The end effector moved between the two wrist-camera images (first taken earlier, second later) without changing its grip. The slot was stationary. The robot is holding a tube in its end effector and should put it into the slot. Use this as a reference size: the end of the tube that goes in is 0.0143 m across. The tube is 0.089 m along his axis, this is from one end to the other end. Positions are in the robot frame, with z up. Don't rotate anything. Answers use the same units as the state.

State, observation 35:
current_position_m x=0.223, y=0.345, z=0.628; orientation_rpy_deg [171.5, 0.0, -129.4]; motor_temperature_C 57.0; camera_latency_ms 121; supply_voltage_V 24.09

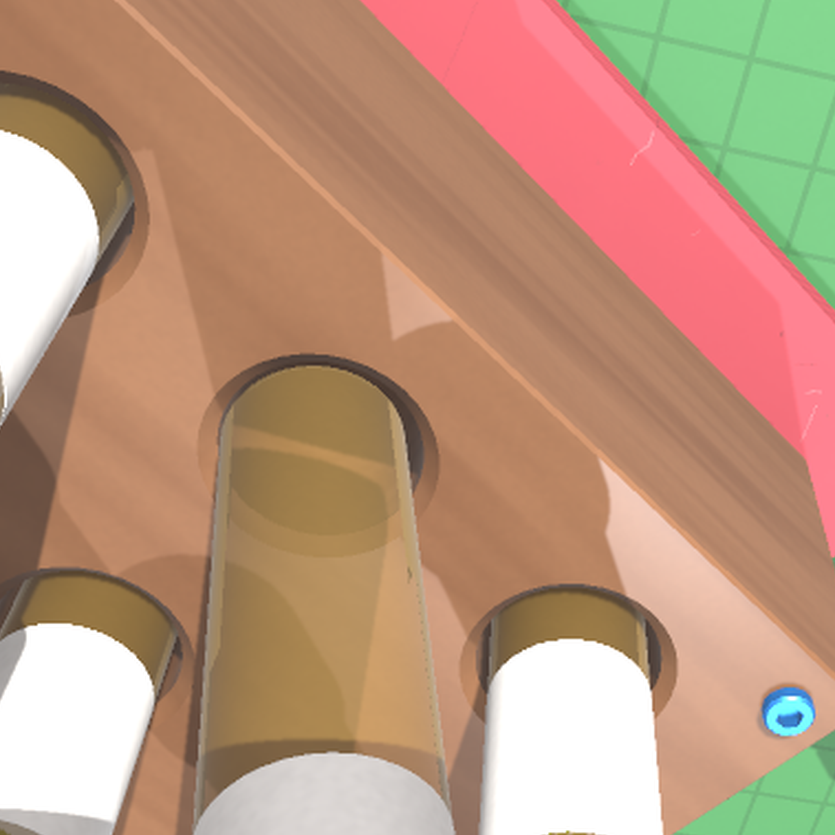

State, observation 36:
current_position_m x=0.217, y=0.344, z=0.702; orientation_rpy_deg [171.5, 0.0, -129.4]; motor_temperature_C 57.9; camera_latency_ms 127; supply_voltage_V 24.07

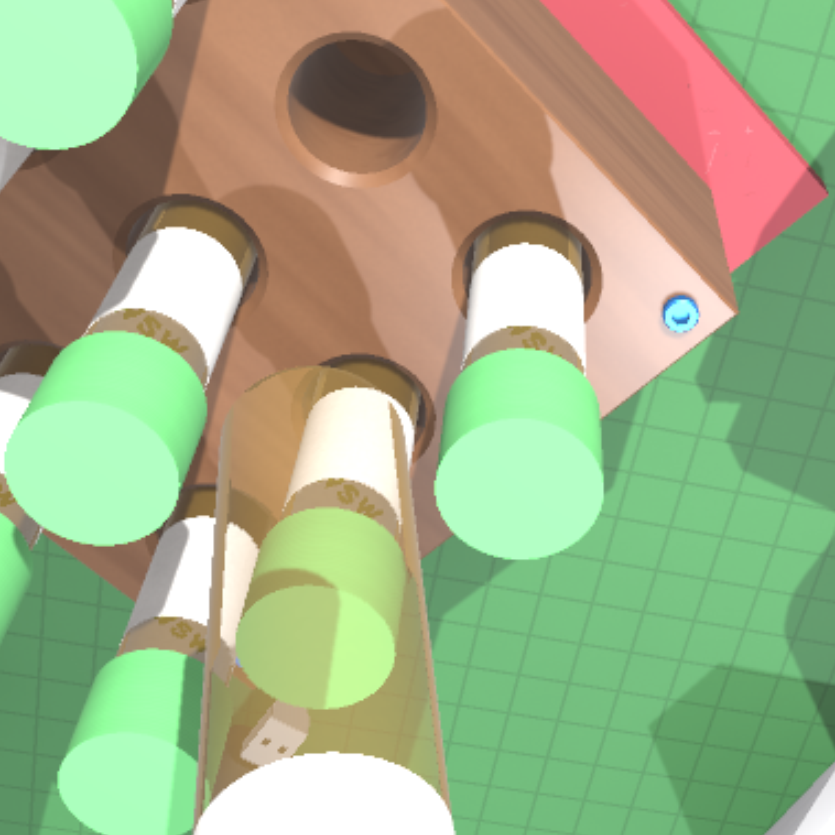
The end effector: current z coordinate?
0.702
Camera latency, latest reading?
127 ms
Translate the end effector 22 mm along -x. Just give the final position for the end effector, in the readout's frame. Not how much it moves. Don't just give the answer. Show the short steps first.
Now at x=0.217, y=0.344, z=0.702
Move by x=-0.022, y=0.000, z=0.000
x: 0.217 - 0.022 = 0.195
y: 0.344 + 0.000 = 0.344
z: 0.702 + 0.000 = 0.702
So: x=0.195, y=0.344, z=0.702
